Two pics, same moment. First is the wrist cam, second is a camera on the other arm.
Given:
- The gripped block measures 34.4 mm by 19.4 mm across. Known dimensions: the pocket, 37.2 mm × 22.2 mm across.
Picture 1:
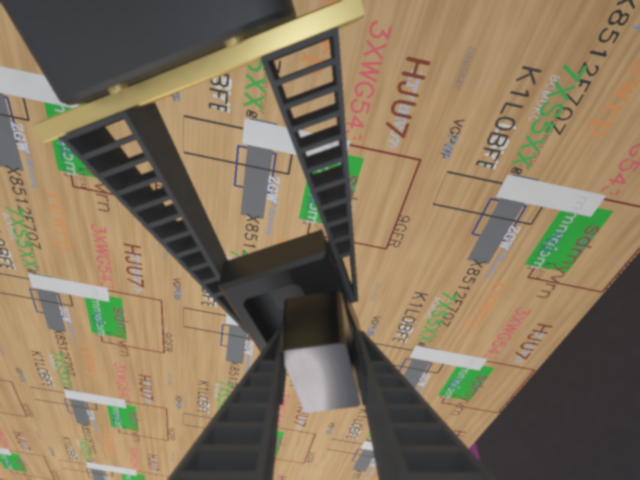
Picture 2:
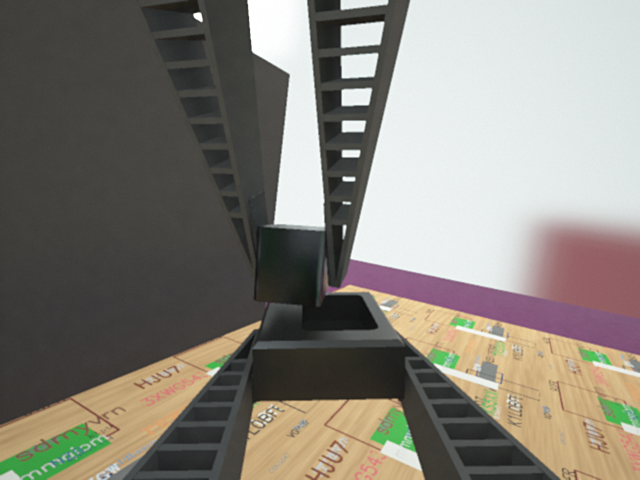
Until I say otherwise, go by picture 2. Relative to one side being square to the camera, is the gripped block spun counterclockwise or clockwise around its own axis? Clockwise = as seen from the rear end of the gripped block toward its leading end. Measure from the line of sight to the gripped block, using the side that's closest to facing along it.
Clockwise
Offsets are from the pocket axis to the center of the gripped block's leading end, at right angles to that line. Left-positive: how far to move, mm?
-13 mm
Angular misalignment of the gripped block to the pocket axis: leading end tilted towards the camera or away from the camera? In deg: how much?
4 degrees towards
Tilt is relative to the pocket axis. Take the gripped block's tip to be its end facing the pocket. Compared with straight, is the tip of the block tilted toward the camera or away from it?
The tip is tilted 4° toward the camera.
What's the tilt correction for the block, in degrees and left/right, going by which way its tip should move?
4° right
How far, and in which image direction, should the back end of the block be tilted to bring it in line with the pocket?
4° to the left
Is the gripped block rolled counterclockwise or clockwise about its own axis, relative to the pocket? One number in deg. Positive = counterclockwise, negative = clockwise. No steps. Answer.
-8
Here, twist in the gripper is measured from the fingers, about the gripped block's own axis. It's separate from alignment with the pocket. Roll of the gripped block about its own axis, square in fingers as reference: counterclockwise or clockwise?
Counterclockwise
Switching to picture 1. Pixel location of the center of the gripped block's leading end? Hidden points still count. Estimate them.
(321, 328)
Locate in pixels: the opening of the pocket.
(288, 327)
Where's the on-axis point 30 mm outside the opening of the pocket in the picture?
(288, 397)
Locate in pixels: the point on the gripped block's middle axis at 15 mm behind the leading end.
(322, 364)
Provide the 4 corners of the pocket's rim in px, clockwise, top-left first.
(240, 300), (298, 282), (331, 350), (279, 365)
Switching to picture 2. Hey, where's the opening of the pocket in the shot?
(335, 310)
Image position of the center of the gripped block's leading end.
(295, 292)
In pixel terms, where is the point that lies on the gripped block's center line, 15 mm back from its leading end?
(298, 245)
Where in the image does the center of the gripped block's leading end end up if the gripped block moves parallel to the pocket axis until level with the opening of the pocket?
(295, 311)
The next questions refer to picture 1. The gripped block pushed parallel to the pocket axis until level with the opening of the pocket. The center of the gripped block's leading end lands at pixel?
(320, 315)
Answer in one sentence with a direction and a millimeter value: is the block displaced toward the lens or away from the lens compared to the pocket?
It is displaced 5 mm toward the lens.
